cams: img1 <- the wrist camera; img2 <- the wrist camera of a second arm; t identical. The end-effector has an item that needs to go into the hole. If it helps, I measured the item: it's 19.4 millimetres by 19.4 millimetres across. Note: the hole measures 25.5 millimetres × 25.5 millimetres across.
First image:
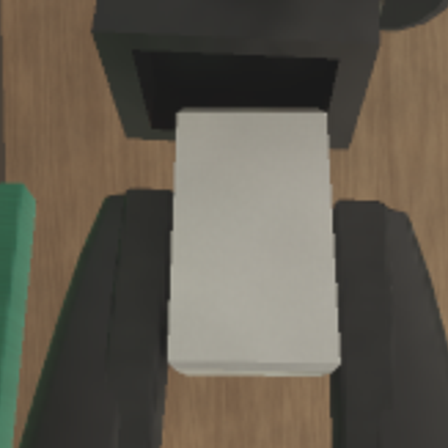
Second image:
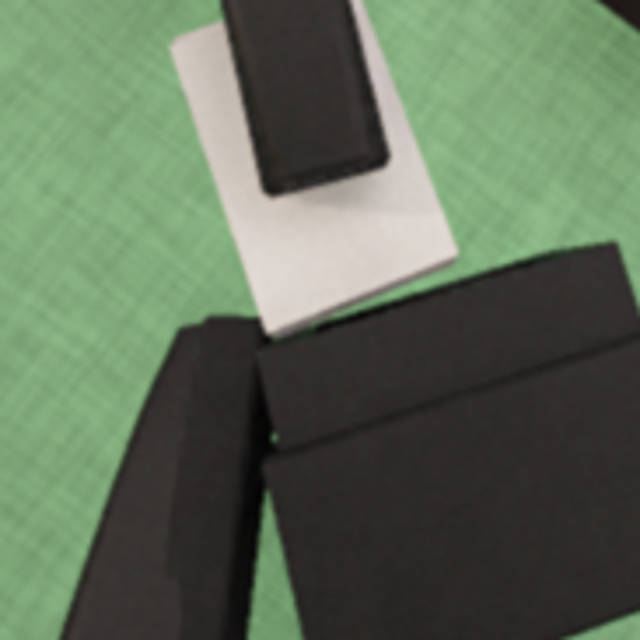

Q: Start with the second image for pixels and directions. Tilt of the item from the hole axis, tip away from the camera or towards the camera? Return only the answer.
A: Away
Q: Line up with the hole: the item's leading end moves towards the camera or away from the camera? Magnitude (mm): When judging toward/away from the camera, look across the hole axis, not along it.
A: Away, 2.5 mm
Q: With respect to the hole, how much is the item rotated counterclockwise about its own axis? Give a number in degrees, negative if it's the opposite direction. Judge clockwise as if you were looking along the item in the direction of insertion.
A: 0
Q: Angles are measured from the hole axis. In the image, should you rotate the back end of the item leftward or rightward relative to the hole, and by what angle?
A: Rightward, 5°
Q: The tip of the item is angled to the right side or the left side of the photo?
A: It is angled to the right side.
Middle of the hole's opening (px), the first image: (235, 97)
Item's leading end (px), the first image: (251, 129)
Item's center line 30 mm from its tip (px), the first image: (252, 369)
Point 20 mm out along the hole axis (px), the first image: (227, 250)
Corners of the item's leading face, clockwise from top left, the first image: (184, 108), (319, 109), (309, 147), (192, 146)
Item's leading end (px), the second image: (364, 295)
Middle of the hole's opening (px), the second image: (427, 293)
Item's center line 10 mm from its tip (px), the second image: (331, 203)
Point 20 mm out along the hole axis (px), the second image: (376, 112)
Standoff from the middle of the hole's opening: 1.7 mm
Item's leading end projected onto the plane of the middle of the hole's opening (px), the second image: (368, 312)
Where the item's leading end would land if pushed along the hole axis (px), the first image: (251, 117)
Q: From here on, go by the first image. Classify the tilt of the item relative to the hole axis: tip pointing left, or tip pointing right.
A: Left
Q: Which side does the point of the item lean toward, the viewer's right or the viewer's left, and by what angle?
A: The viewer's left, 3°
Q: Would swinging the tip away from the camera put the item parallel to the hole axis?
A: Yes
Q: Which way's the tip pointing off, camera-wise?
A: Toward the camera.
